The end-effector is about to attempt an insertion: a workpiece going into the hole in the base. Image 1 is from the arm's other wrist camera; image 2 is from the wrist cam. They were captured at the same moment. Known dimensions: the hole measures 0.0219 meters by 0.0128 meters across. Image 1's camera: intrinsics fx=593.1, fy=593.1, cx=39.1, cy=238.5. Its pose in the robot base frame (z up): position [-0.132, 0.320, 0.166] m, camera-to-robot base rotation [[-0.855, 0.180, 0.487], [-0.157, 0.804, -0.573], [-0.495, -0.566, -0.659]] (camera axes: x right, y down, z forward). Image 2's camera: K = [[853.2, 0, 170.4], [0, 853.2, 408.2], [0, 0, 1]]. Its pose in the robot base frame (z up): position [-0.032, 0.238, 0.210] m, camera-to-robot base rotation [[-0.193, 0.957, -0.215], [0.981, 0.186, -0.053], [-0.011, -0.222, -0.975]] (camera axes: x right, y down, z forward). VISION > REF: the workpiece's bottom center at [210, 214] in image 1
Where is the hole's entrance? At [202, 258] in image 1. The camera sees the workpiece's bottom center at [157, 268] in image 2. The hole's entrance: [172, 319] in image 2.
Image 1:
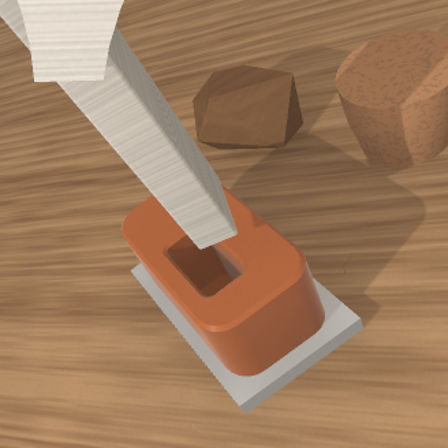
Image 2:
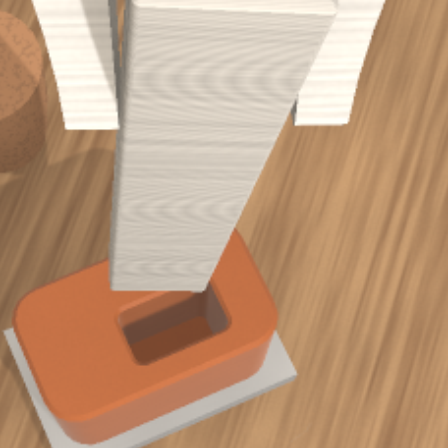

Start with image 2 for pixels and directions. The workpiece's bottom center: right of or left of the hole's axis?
left

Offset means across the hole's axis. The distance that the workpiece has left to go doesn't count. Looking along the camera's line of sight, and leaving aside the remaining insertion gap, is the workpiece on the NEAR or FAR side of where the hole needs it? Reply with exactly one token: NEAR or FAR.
FAR

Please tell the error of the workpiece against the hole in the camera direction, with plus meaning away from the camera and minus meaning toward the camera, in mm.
+6.8 mm

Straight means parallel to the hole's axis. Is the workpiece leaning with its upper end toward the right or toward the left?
Its upper end is leaning toward the right.

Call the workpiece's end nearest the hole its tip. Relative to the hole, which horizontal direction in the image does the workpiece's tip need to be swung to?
Right

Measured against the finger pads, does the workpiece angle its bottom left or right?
left

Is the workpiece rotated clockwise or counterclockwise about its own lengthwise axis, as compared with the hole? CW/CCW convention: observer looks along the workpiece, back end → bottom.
clockwise

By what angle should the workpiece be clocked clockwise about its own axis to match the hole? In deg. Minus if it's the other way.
-23

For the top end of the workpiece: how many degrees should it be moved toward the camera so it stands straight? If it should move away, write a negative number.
-5°

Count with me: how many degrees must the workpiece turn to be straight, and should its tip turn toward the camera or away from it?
5 degrees, toward the camera.
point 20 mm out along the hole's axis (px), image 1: [177, 214]
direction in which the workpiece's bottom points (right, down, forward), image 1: [0.56, 0.46, 0.69]
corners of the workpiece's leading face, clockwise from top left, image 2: [113, 247], [199, 248], [200, 288], [114, 287]
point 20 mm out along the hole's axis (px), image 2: [172, 285]
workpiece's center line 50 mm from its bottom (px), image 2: [182, 166]
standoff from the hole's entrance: 12.6 mm
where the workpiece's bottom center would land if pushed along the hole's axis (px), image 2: [158, 290]
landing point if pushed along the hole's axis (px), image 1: [224, 241]
